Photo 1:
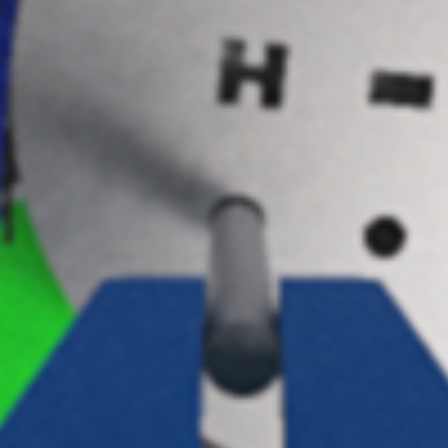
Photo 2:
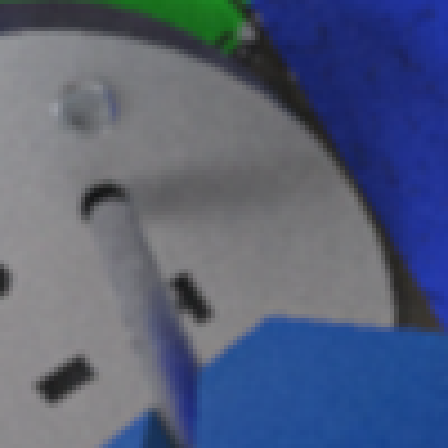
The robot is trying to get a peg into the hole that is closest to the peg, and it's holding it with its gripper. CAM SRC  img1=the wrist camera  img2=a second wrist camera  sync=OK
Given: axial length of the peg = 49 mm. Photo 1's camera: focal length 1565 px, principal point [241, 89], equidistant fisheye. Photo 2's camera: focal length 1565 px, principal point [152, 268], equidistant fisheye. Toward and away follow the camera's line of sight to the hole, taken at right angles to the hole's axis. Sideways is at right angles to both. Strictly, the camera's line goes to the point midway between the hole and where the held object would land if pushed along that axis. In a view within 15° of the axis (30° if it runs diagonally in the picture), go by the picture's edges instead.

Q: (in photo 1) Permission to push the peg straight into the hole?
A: Yes. It's lined up and straight, so guide it straight in.
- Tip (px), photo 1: [237, 230]
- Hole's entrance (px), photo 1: [236, 222]
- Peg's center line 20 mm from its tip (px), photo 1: [239, 270]
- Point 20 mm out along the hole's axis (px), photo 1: [236, 259]
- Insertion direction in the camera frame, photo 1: [0.00, -0.07, 1.00]
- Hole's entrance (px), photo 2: [105, 207]
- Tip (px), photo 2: [111, 222]
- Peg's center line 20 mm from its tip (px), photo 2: [144, 302]
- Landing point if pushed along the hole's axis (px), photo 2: [105, 207]
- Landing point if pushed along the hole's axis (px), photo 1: [237, 222]
